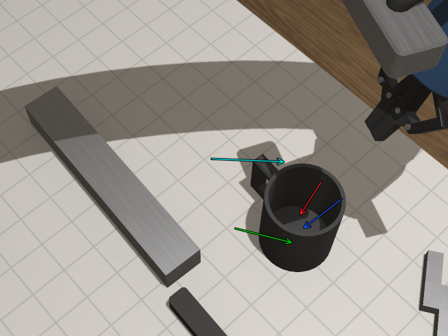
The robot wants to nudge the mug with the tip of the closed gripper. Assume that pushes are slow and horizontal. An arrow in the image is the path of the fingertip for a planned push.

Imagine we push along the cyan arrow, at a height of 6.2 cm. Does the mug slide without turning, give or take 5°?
No.
